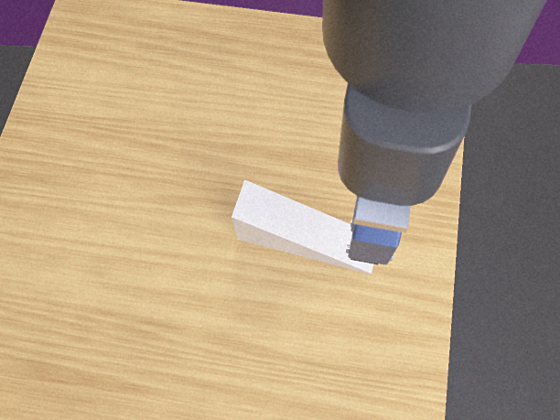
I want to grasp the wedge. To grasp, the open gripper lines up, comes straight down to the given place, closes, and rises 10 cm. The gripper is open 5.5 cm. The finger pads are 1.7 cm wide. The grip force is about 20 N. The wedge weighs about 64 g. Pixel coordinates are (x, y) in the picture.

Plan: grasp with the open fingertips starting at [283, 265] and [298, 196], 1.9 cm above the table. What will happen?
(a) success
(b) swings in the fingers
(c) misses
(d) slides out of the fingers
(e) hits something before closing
a
